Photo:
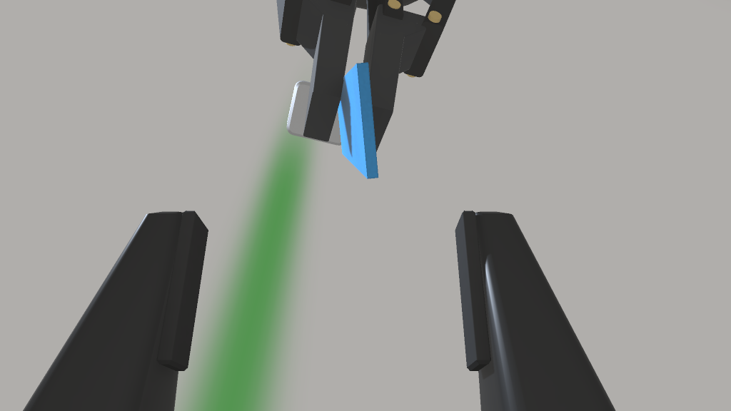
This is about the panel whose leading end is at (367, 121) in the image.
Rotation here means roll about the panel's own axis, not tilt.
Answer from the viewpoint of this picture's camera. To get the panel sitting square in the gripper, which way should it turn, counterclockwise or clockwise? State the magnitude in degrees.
19° clockwise
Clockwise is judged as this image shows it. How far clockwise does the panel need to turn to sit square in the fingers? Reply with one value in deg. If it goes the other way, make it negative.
19
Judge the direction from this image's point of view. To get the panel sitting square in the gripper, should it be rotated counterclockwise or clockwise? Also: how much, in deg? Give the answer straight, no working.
19° clockwise
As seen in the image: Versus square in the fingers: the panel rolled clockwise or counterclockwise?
counterclockwise
